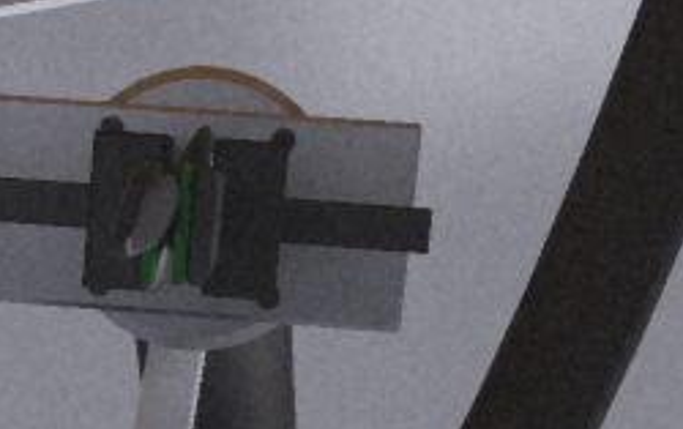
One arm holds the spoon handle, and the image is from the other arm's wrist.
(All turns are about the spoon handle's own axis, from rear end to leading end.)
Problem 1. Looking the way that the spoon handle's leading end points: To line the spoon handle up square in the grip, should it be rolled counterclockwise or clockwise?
clockwise
